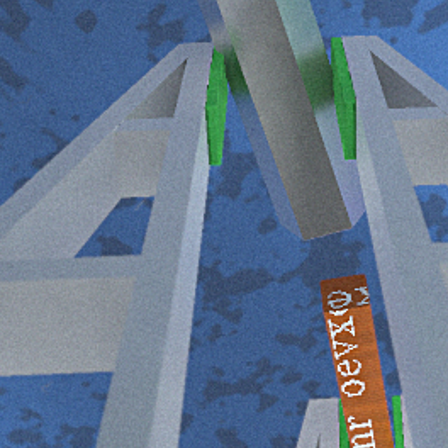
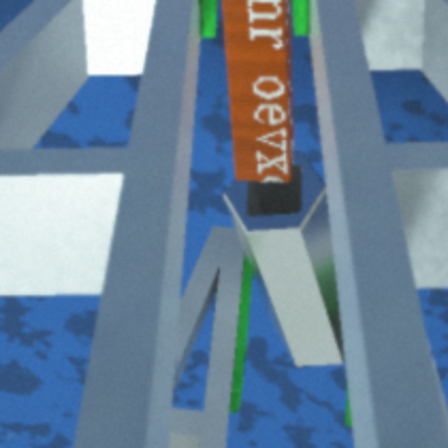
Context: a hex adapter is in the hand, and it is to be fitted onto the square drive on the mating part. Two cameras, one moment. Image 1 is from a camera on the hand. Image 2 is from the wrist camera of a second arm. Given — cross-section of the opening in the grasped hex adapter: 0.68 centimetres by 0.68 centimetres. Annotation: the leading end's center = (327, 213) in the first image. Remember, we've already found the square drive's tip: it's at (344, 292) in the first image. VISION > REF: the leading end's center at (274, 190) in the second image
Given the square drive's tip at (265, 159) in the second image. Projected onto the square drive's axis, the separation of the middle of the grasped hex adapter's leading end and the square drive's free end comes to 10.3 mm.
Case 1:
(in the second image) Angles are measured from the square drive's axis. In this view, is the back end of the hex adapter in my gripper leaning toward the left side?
No
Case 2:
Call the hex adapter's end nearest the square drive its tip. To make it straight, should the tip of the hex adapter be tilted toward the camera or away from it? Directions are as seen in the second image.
The tip should be tilted 7° away from the camera.
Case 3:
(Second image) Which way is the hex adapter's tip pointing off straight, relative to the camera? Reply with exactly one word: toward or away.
toward
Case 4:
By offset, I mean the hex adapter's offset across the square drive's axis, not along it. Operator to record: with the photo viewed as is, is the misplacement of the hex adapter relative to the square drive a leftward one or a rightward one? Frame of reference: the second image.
Rightward
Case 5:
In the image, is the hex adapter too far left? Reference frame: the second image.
No
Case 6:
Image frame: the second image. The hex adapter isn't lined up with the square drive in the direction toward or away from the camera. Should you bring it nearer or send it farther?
Nearer
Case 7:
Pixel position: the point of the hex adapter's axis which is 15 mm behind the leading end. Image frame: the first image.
(293, 115)
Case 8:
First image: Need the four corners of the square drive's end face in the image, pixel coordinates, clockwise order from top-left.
(319, 280), (365, 273), (370, 305), (323, 312)
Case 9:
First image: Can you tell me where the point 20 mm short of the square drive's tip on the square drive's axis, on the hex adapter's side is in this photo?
(322, 172)
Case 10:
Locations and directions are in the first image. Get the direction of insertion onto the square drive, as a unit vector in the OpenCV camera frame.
[0.17, 0.85, 0.50]
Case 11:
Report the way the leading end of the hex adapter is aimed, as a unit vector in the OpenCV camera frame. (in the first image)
[0.31, 0.88, 0.36]
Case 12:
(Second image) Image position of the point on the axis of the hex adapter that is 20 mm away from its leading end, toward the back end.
(301, 271)
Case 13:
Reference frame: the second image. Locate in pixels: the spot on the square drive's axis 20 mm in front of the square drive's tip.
(270, 268)
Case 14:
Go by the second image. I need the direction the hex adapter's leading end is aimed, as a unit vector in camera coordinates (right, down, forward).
[-0.19, -0.70, -0.69]
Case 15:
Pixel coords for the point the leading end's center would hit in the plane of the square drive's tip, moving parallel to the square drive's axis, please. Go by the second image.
(271, 132)
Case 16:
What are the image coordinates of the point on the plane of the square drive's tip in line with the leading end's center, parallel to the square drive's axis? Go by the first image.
(338, 272)
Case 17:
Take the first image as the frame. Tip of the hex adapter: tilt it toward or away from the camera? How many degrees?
Away, 9°
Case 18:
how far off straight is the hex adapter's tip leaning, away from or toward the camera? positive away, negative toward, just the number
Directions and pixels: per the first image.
-9°
